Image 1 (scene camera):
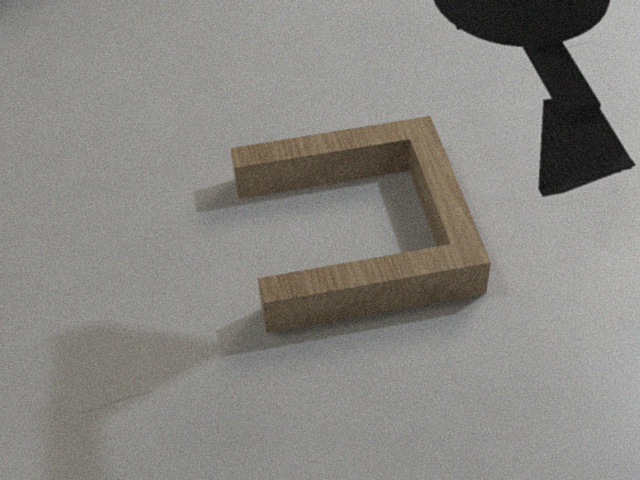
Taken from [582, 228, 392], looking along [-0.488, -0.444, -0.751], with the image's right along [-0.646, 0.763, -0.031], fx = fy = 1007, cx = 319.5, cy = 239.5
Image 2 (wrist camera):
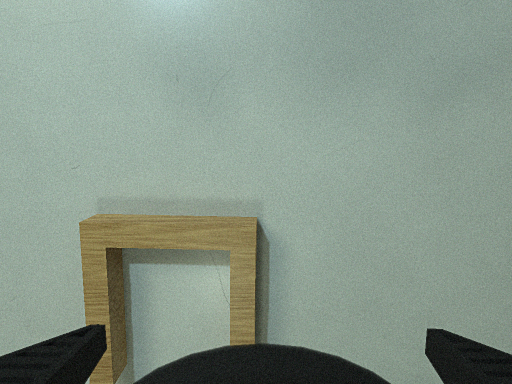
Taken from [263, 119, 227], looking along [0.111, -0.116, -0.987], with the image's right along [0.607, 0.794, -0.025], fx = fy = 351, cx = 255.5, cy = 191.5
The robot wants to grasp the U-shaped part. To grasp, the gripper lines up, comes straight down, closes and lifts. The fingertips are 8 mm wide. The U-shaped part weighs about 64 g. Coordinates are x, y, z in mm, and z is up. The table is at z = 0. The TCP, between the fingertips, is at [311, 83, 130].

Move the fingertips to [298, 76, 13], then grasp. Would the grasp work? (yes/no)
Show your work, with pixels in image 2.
Open fingertips: [167, 221] and [320, 222]
Their height above the table: 13 mm
Way in: a finger hits the U-shaped part at [158, 232].
Answer: no

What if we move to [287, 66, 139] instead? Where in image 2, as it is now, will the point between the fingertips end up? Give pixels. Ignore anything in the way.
[159, 327]

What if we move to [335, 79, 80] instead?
[290, 319]

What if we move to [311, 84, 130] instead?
[267, 336]

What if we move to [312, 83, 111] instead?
[265, 310]

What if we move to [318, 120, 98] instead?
[352, 250]

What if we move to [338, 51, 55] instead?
[247, 328]
